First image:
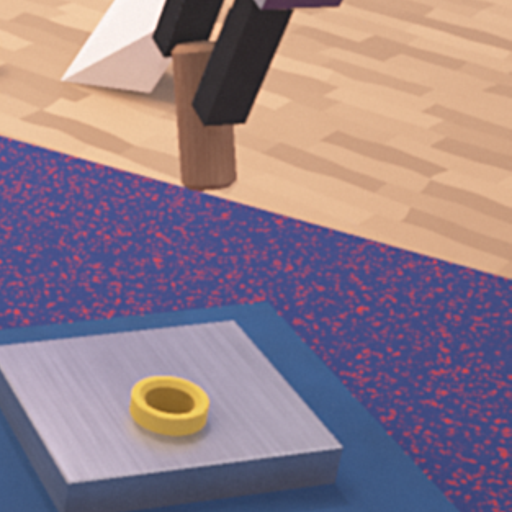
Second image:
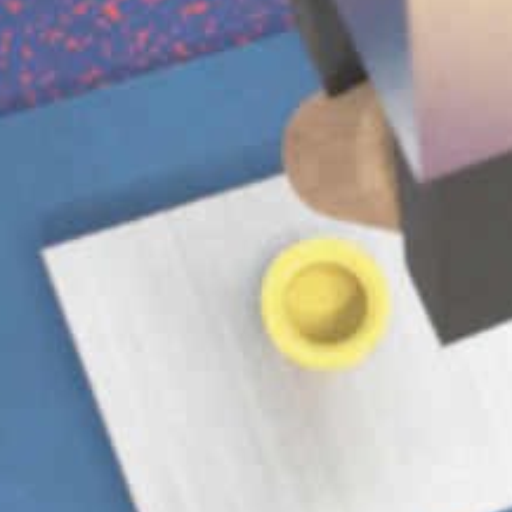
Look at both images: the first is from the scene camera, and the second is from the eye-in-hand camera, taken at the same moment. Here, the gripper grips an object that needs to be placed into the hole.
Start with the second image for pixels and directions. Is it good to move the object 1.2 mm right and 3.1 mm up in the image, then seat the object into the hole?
Not yet. That move goes the wrong way. Tilt the object's rear end 10 degrees left and 17 degrees up in the image, pivoting on its tip. Shift the object 1.2 mm right and 3.1 mm down in the image. Then guide it straight in.
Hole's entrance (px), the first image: [170, 396]
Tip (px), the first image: [209, 187]
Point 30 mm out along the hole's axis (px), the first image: [182, 321]
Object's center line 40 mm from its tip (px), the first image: [200, 59]
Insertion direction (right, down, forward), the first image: [-0.03, 0.87, 0.49]
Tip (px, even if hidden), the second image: [342, 154]
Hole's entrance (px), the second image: [326, 301]
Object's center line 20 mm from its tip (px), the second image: [380, 154]
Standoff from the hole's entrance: 81.6 mm
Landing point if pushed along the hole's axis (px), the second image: [320, 285]
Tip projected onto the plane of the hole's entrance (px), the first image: [174, 402]

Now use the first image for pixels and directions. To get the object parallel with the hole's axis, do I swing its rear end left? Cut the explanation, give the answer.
No

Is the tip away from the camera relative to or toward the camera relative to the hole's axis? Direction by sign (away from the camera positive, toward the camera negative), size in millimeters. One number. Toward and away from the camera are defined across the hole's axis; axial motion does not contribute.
-2.9

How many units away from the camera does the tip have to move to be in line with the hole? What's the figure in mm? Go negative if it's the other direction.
2.9
